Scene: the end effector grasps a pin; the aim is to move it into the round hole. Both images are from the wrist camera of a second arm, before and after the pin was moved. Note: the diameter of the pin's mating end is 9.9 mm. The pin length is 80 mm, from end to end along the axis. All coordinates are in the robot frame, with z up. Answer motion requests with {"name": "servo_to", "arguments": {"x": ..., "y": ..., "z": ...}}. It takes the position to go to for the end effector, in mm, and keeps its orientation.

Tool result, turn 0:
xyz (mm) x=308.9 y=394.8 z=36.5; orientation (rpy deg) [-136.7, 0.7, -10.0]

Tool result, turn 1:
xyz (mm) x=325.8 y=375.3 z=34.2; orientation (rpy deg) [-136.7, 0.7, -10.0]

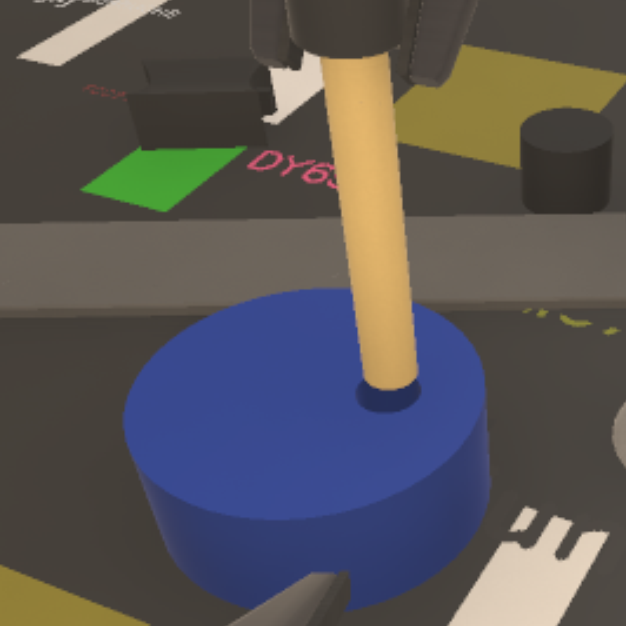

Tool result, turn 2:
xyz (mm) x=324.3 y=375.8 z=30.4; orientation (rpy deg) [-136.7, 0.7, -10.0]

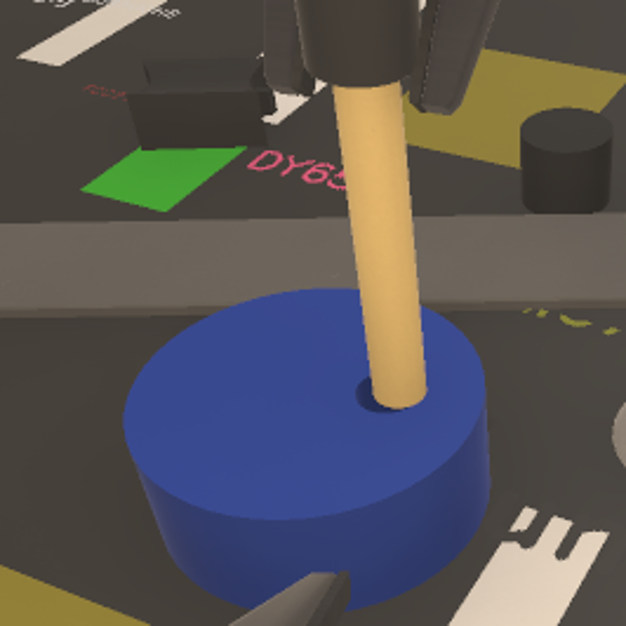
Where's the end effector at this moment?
x=324.3 y=375.8 z=30.4
